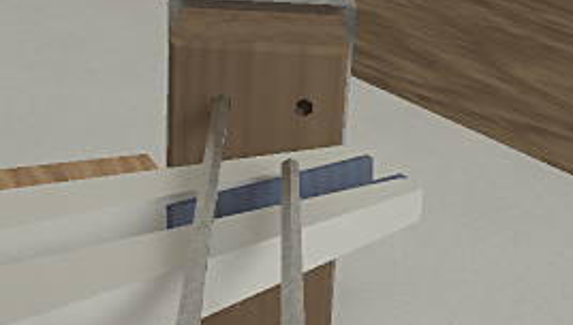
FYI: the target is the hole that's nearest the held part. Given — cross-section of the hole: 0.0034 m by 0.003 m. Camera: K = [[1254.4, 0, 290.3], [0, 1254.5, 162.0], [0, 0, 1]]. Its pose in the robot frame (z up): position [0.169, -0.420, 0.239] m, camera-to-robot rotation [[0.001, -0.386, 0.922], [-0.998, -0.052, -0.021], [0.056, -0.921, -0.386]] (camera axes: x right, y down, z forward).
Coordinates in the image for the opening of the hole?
(304, 107)
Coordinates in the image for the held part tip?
(290, 166)
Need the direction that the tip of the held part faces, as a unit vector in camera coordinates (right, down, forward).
[-0.01, -0.33, 0.94]
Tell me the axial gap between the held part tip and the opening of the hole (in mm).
26.9
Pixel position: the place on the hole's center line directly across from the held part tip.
(305, 168)
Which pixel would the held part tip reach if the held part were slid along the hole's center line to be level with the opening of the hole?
(290, 106)
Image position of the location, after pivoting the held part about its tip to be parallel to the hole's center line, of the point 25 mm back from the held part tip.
(289, 238)
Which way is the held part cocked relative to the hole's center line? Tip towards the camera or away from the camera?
Away
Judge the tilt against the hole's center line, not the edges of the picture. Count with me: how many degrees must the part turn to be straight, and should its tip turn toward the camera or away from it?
3.6 degrees, toward the camera.
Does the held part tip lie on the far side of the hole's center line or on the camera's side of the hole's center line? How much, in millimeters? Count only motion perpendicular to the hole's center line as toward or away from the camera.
0.4 mm to the camera's side
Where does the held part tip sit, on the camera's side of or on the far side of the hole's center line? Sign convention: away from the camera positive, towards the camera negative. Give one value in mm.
-0.4
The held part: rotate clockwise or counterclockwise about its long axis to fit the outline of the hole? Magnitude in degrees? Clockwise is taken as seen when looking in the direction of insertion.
Can't tell exactly from this view: somewhere between 21.0° clockwise and 10.0° counterclockwise. I'd look again from closer, or from another side.
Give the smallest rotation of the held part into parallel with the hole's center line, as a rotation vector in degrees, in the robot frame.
[0, -4, 0]
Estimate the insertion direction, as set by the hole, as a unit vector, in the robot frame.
[1.00, 0.00, 0.00]
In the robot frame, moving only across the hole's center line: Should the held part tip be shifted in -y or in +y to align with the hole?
-y
